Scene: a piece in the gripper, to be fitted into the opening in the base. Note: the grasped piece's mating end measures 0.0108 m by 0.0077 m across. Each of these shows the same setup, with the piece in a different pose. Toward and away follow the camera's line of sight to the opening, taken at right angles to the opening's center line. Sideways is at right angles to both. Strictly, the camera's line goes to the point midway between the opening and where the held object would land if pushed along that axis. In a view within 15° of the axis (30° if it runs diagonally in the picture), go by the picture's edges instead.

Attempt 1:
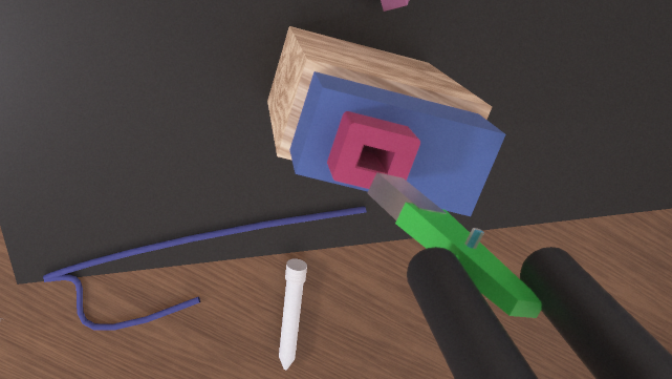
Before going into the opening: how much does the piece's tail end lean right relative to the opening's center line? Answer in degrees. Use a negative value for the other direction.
14
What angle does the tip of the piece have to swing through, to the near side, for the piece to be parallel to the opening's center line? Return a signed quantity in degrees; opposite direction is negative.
-15
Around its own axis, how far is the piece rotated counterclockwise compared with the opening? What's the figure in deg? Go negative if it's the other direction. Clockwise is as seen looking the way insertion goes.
-6
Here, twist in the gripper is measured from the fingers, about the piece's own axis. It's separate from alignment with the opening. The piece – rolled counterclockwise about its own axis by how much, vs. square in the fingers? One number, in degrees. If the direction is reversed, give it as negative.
-22
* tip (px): (384, 185)

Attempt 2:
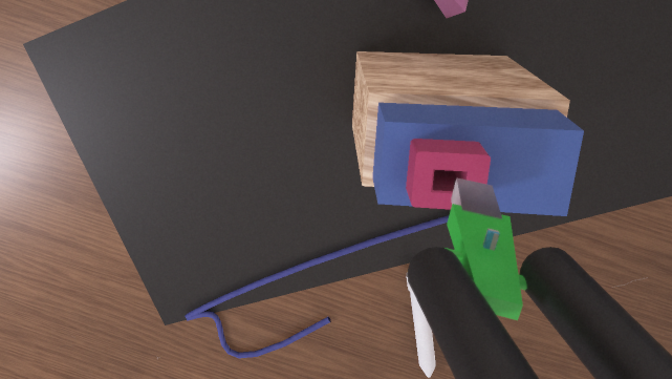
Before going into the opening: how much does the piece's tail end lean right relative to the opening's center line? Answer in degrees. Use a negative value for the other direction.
-8
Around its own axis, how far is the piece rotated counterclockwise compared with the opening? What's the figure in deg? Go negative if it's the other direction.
-6
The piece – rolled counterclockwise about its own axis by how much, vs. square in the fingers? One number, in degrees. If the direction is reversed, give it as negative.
-6
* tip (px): (471, 191)

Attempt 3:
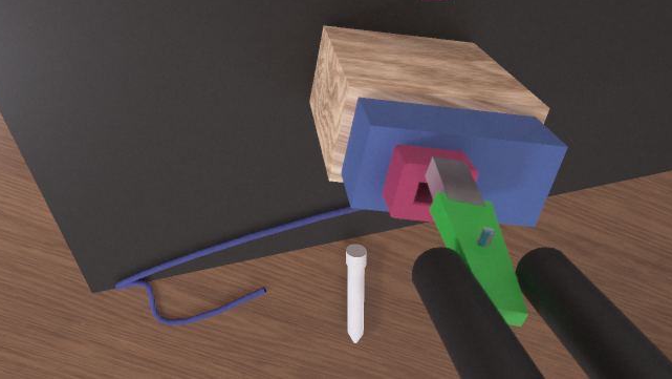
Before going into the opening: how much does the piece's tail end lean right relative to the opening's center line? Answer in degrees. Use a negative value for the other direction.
-6
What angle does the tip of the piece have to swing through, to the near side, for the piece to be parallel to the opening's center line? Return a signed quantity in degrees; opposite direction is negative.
-1
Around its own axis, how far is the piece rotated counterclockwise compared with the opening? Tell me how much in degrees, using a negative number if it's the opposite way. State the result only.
-3
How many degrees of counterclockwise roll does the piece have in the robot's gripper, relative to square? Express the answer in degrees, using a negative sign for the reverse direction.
-9
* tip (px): (445, 168)

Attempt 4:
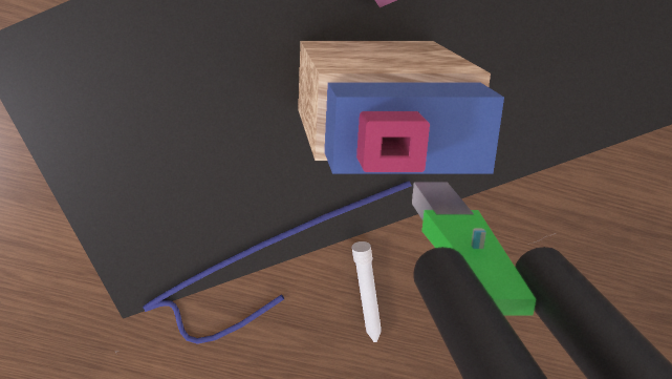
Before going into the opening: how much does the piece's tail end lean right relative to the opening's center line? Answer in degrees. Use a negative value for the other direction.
0
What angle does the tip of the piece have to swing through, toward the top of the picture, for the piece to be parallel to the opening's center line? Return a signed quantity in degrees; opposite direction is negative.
0
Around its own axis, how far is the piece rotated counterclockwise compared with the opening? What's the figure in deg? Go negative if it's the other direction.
0
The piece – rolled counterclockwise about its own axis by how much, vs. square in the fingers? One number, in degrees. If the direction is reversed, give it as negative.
0
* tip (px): (428, 192)

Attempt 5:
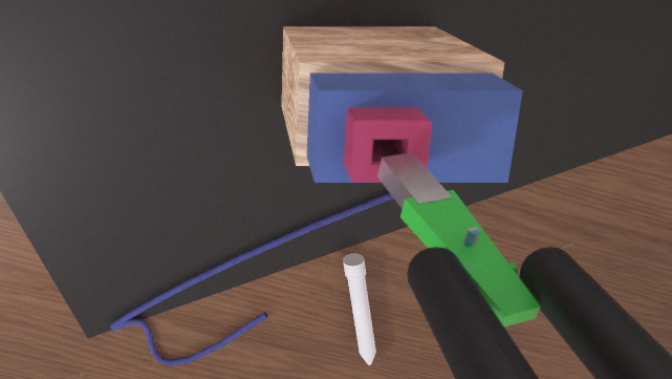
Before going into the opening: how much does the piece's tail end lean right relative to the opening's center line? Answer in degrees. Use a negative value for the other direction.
16
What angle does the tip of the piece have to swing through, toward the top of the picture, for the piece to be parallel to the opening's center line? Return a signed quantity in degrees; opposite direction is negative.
-15
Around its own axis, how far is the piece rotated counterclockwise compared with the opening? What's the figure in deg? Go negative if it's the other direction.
0
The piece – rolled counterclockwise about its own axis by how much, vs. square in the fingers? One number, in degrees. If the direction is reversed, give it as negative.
-2
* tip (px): (394, 164)

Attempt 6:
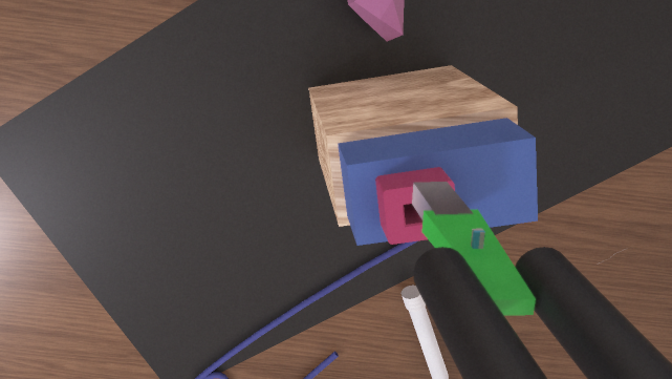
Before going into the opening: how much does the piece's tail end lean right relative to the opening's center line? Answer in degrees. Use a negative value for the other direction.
1
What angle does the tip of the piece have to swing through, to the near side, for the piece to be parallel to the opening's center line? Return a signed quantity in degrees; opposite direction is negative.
-2
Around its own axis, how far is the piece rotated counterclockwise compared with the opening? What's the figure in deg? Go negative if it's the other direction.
-8
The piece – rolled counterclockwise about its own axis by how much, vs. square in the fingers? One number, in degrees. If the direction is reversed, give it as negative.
2
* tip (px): (428, 192)

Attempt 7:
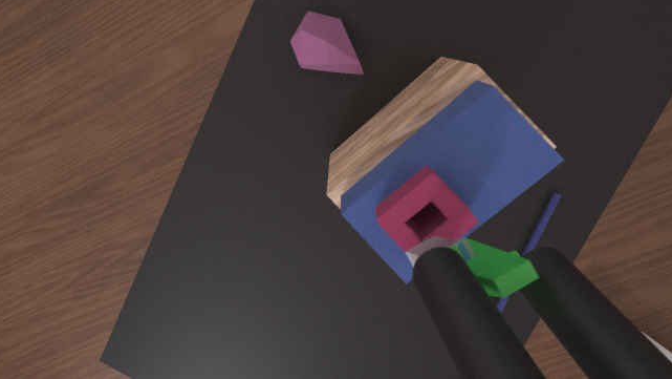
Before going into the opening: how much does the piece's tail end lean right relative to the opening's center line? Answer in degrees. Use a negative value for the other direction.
18
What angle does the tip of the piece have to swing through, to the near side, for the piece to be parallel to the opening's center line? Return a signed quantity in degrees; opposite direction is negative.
12
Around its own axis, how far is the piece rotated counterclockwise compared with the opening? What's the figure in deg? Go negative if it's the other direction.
-16
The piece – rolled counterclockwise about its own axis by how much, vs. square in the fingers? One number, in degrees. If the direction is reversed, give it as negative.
27
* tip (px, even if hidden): (424, 254)

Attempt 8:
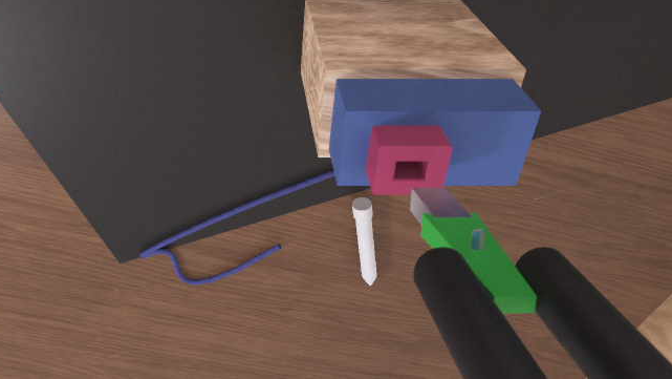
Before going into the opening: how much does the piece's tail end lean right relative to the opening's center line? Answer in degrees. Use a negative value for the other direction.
8
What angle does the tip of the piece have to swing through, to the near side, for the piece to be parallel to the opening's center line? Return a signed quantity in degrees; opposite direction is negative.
15
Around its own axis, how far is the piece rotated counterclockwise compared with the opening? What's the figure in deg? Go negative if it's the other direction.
0
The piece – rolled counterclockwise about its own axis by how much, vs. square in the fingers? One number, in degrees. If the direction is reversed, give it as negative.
0
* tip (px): (426, 198)
